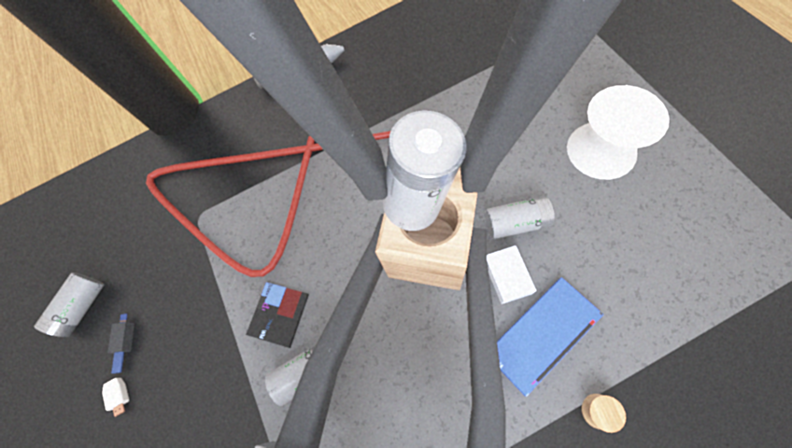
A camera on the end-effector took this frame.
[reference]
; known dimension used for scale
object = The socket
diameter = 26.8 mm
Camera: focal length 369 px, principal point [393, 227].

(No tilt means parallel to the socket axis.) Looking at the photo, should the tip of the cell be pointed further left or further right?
It should be pointed further right.
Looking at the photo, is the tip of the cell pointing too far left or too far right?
It's pointing too far left.
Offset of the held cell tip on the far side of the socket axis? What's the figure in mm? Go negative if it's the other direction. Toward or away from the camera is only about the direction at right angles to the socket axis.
4.1
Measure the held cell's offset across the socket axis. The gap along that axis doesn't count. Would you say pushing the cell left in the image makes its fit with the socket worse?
Yes
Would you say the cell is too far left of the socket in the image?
Yes
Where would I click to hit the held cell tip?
[411, 204]
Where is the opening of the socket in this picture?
[429, 215]
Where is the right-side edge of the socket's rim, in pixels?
[458, 212]
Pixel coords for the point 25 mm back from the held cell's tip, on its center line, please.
[418, 178]
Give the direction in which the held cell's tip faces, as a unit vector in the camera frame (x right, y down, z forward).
[-0.07, 0.35, 0.93]
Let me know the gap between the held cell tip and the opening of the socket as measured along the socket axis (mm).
5.9
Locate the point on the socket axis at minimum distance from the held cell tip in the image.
[429, 210]
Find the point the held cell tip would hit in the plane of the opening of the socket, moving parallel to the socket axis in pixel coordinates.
[412, 209]
